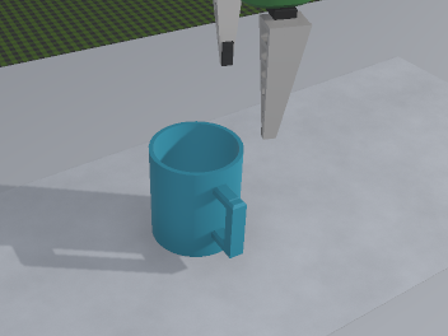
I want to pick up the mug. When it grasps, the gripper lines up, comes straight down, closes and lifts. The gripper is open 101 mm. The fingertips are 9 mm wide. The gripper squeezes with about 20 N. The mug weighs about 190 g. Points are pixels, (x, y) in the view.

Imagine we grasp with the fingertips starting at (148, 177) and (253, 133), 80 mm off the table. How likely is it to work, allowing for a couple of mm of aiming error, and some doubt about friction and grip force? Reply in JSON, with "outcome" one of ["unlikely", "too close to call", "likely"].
{"outcome": "too close to call"}
